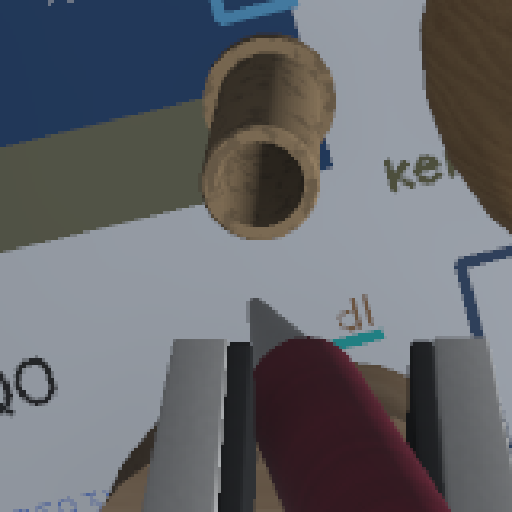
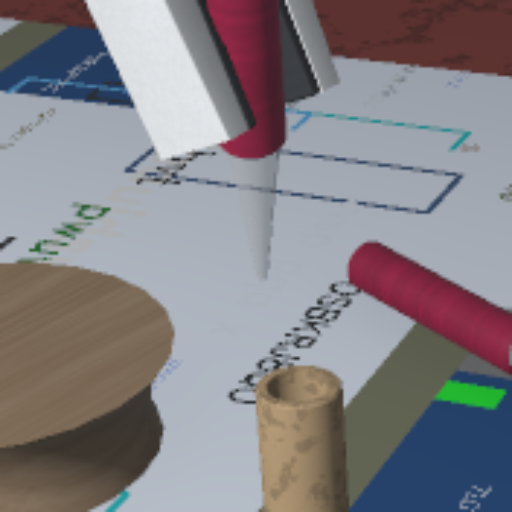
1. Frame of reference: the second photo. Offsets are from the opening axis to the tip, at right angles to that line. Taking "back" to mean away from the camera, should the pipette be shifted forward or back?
forward

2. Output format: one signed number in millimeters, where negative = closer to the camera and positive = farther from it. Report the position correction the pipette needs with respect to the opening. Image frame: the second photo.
-3.6

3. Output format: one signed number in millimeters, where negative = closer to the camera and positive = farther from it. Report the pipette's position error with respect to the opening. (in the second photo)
3.6

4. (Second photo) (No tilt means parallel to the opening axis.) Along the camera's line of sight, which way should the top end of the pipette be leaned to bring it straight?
Away from the camera

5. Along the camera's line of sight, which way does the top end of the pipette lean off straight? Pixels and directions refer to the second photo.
Toward the camera

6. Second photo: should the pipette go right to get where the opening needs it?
yes

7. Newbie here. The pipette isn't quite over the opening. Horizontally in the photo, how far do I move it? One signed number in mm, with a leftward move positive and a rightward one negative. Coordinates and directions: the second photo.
-4.6 mm
